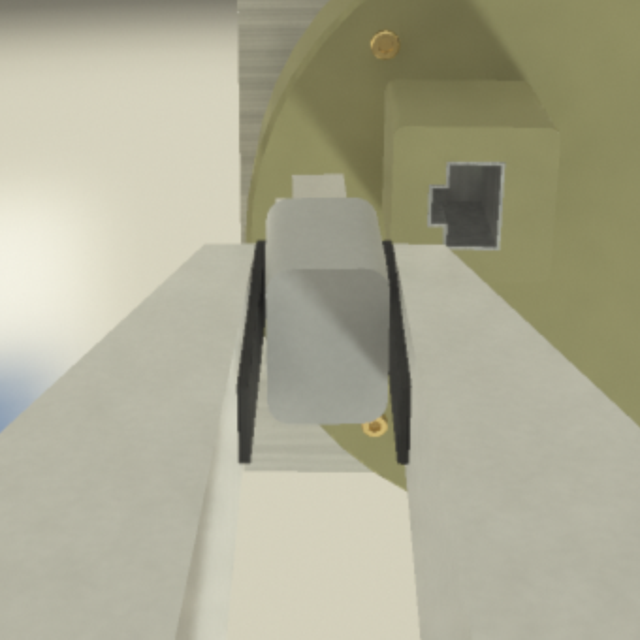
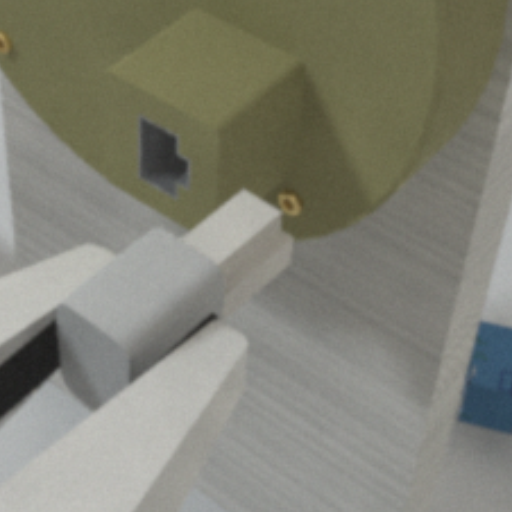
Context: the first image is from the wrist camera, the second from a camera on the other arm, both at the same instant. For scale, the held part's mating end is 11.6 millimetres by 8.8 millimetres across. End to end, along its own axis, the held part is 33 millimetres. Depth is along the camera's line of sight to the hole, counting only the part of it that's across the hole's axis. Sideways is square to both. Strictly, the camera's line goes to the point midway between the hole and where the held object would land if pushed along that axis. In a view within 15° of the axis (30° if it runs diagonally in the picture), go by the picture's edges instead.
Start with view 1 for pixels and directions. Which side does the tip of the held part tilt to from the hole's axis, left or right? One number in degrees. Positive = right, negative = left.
-2
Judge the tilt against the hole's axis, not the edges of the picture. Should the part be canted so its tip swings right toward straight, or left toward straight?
Right
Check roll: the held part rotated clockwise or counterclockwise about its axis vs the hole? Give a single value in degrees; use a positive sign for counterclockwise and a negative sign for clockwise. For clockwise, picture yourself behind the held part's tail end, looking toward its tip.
0
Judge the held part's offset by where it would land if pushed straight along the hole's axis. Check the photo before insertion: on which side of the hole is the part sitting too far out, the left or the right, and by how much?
The left, 20 mm
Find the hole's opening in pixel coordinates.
[473, 206]
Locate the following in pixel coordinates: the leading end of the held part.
[317, 215]
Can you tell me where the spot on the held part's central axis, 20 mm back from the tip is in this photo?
[323, 287]
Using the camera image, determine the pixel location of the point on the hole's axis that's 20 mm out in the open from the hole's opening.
[496, 277]
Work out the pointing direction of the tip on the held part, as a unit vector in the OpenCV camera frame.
[-0.03, -0.28, 0.96]
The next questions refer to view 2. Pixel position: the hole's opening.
[158, 157]
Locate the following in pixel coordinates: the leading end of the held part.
[261, 229]
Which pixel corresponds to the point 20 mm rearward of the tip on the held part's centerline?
[163, 311]
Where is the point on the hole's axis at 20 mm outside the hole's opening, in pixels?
[65, 230]
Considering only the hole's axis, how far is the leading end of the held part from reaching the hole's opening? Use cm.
0.3 cm
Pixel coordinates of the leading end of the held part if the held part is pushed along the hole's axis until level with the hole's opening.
[272, 220]
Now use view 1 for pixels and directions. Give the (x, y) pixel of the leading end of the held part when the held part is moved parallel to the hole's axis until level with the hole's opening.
[317, 207]
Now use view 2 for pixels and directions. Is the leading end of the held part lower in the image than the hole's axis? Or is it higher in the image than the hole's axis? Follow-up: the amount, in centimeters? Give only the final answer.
1.7 cm lower
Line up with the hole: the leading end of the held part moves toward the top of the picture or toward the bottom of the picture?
up
